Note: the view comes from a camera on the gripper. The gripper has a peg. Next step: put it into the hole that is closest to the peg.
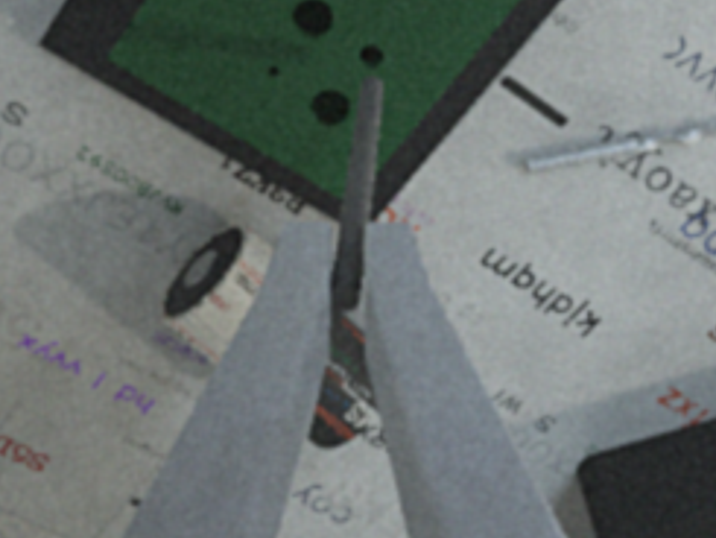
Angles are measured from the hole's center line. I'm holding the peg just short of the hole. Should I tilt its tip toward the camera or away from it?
Away from the camera.

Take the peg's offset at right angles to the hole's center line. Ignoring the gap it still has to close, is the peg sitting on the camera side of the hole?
No

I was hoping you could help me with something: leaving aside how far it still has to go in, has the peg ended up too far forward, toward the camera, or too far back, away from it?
back

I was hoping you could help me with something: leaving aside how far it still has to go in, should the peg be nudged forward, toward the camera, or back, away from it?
forward

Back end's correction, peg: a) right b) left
a

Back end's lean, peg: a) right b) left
b
